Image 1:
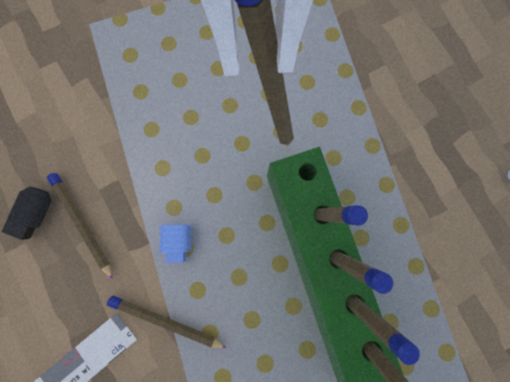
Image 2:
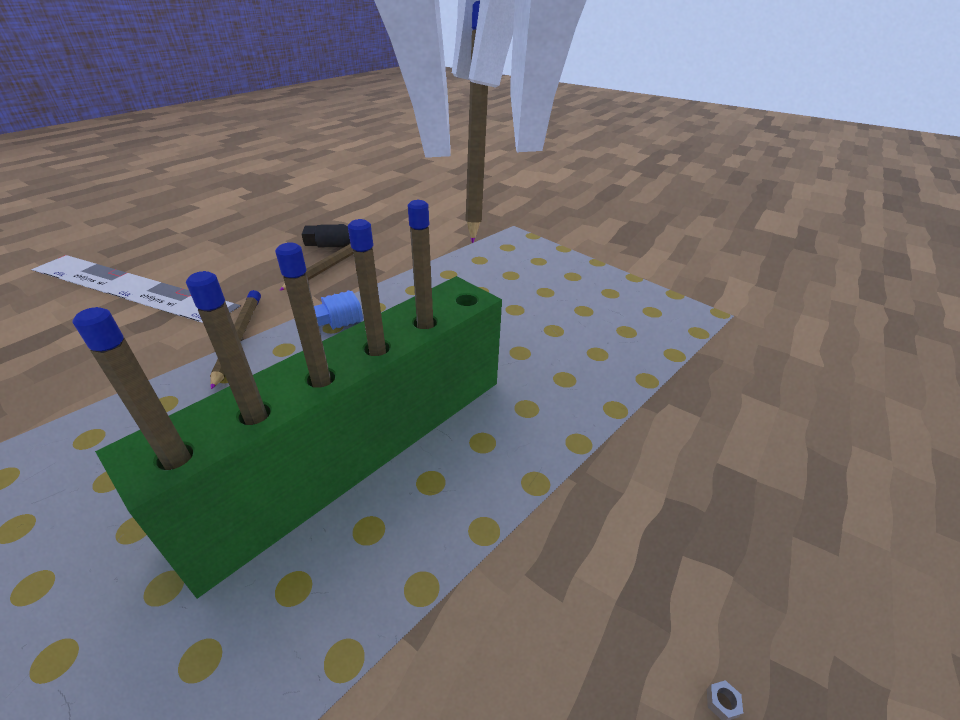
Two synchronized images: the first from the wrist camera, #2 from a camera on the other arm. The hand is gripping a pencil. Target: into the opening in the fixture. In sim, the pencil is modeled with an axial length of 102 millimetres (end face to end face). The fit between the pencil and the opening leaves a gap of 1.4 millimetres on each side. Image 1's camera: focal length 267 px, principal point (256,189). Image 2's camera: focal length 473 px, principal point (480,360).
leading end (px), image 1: (287,145)
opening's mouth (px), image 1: (307,171)
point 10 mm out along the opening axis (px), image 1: (311,169)
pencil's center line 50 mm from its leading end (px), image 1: (275,95)
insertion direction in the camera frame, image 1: [0.00, 0.09, 1.00]
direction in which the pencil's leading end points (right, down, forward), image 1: [0.20, 0.22, 0.95]
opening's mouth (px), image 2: (466,299)
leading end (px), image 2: (472,242)
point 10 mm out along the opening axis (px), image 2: (466,282)
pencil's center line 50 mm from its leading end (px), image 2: (476,136)
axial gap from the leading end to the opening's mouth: 22.9 mm
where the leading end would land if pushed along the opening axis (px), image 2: (472,281)
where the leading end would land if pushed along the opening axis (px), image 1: (283,154)
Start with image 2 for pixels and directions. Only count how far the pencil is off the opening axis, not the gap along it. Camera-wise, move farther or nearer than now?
Nearer
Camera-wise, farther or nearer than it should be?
Farther
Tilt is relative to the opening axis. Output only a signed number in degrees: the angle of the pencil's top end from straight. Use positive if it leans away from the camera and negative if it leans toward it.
14
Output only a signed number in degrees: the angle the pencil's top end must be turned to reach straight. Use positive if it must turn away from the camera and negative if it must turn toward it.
-14
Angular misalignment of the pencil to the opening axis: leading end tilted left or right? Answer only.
left
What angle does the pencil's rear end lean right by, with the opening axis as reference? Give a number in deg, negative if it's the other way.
2
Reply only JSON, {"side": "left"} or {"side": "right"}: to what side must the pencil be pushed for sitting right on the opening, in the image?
{"side": "left"}
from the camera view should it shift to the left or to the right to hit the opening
to the left
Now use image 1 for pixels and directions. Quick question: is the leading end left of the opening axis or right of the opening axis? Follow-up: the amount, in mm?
left, 15.4 mm
